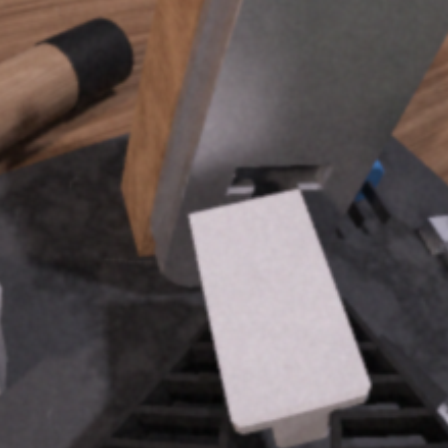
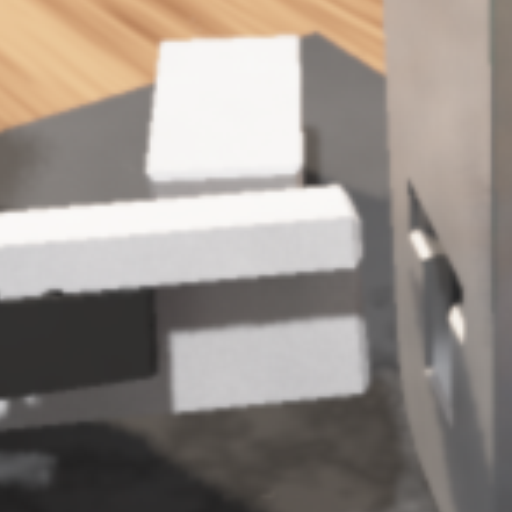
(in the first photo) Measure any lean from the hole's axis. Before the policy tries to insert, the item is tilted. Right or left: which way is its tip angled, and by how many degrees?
Right, 6 degrees
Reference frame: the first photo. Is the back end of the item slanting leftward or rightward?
It slants leftward.
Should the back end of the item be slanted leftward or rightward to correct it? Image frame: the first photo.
It should be slanted rightward.
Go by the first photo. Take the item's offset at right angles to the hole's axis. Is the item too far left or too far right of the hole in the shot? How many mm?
Left, 8.3 mm
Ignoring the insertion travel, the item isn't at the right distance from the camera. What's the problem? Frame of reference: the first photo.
It's too close to the camera.
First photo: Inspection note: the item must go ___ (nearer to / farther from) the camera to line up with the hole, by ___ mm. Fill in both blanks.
Farther from, 4.9 mm
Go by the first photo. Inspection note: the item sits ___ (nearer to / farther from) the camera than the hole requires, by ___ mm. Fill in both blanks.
Nearer to, 4.9 mm
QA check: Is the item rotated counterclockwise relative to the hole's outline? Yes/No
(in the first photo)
Yes
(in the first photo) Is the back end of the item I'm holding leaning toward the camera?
Yes.
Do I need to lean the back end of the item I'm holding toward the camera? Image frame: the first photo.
No.
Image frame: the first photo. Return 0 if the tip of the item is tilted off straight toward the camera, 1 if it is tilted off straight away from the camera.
1
